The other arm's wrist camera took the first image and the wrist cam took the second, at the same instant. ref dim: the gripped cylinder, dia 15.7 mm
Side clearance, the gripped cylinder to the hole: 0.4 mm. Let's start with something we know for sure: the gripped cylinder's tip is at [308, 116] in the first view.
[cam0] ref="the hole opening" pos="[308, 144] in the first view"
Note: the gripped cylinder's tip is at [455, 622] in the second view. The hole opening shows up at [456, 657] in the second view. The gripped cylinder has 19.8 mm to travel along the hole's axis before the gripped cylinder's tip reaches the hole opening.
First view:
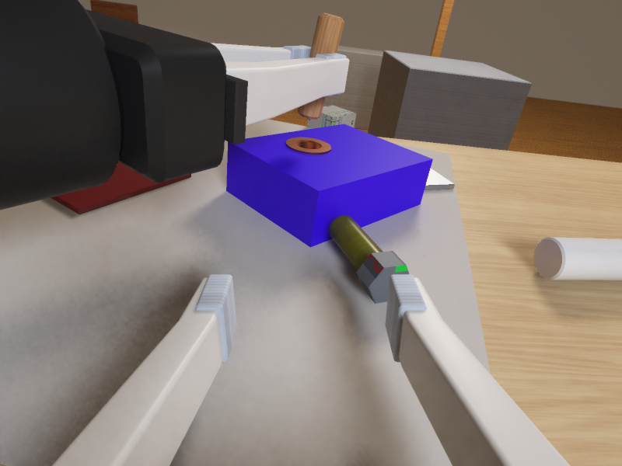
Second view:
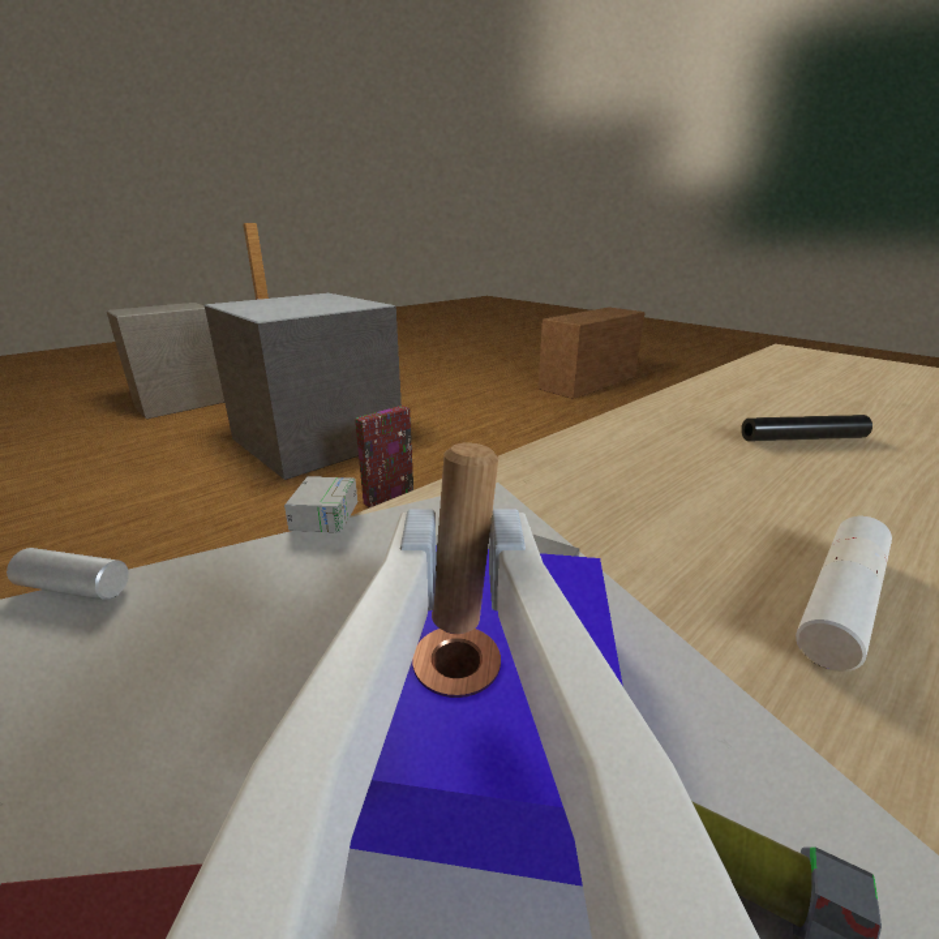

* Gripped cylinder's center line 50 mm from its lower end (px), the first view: [327, 34]
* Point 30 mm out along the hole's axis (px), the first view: [314, 99]
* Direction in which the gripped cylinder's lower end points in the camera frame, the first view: [-0.23, 0.85, 0.48]
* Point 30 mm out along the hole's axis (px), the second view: [456, 589]
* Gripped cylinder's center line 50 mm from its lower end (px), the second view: [468, 482]
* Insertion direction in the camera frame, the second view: [0.00, 0.90, 0.43]
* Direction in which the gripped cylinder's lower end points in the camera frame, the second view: [-0.08, 0.93, 0.36]
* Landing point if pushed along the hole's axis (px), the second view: [455, 666]
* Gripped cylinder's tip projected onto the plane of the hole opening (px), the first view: [304, 145]
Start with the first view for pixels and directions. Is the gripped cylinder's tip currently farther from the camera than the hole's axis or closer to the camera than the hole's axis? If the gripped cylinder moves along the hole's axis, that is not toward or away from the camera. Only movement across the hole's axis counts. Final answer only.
Closer
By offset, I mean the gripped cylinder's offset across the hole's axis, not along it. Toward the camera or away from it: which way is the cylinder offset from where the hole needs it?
Toward
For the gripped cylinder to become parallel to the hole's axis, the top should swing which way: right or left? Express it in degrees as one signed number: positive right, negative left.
-6
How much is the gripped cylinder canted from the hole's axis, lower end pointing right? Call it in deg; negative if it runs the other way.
-6
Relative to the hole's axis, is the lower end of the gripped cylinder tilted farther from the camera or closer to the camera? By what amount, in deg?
0°
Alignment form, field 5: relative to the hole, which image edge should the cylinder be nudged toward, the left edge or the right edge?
Right edge
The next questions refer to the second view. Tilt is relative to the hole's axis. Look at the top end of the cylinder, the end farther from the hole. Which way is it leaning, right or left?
Right
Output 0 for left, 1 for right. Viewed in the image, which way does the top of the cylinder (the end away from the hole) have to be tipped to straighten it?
0
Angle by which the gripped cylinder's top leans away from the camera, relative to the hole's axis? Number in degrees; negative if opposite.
+4
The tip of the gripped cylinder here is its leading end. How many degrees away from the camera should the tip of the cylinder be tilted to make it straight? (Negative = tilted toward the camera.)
4°
